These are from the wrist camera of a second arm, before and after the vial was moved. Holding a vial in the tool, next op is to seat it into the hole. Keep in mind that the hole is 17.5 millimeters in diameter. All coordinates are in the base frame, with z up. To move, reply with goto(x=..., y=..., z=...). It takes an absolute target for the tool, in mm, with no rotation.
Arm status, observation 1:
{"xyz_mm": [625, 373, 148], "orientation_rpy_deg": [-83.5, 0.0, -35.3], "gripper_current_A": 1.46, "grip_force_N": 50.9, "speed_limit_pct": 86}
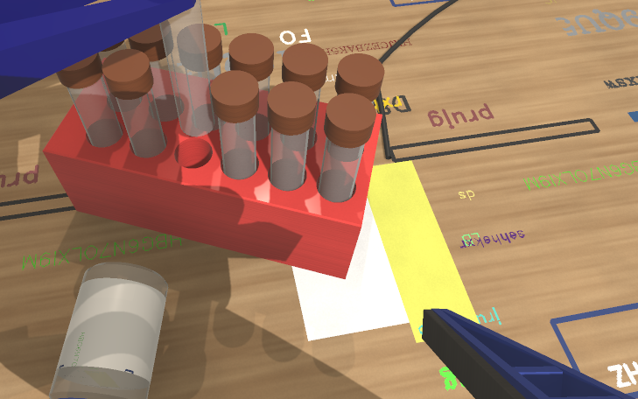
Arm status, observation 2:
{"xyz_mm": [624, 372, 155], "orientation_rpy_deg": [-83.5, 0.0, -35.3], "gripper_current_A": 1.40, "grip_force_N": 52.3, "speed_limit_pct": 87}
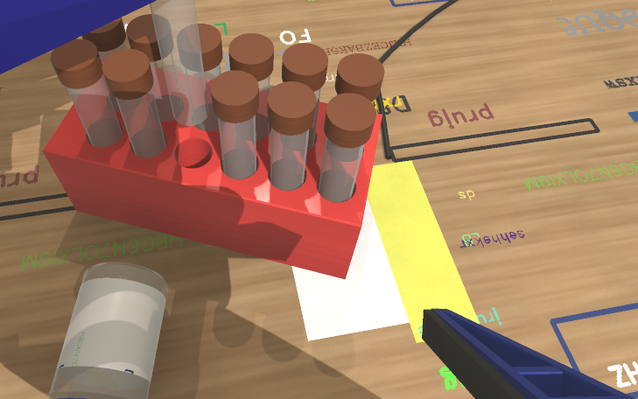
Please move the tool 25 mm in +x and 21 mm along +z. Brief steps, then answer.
Now at [624, 372, 155]
Move by [25, 0, 21]
x: 624 + 25 = 649
y: 372 + 0 = 372
z: 155 + 21 = 176
So: goto(x=649, y=372, z=176)
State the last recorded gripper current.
1.40 A
